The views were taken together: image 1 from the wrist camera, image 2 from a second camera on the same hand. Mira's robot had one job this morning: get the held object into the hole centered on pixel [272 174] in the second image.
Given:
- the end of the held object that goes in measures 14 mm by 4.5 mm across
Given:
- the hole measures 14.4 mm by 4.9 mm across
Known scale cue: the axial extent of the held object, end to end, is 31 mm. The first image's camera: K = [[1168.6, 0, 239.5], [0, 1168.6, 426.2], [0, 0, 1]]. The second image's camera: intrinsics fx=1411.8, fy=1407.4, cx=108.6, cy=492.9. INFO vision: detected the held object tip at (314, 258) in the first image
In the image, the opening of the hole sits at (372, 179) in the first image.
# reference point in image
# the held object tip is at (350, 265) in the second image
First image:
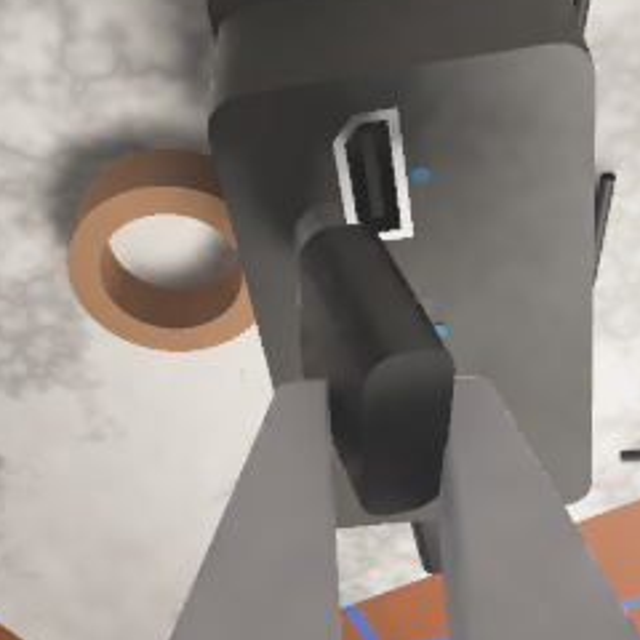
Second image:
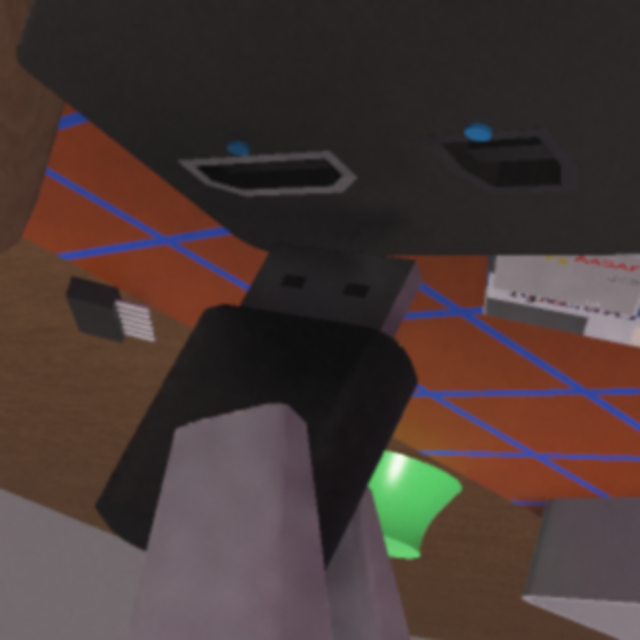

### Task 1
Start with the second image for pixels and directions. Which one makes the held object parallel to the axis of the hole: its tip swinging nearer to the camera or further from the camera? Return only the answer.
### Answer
nearer

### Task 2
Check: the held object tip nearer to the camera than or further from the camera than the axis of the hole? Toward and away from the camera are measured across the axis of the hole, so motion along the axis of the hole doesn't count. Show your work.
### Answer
The second image: tip at (350, 265), hole at (272, 174)
The first image: tip at (314, 258), hole at (372, 179)
Let g be the gap along the axis, d the offset away from the second image's camera, and s the offset to the right in the second image
s ≈ 9.0 mm
In the second image it looks 5.7 mm out along the axis: 0.92 g + 0.39 d - 0.01 s = 5.7
In the first image it looks -7.0 mm across the axis (right is positive): -0.82 d - 0.57 s = -7.0
Solving: g = 5.3 mm, d = 2.3 mm
Answer: further

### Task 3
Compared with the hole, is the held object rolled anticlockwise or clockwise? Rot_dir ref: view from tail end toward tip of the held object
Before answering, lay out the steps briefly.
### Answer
Across its tip, its midline runs from (282, 256) to (422, 275)
Matched to the hole, that would run from (287, 264) to (418, 266)
So it's rolled about 9° clockwise
Answer: clockwise

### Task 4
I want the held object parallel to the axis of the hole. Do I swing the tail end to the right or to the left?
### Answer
right
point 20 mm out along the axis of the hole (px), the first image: (380, 295)
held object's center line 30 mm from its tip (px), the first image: (404, 434)
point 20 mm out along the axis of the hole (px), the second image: (209, 383)
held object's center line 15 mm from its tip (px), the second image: (280, 398)
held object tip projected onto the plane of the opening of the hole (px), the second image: (366, 211)
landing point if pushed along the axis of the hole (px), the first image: (314, 230)
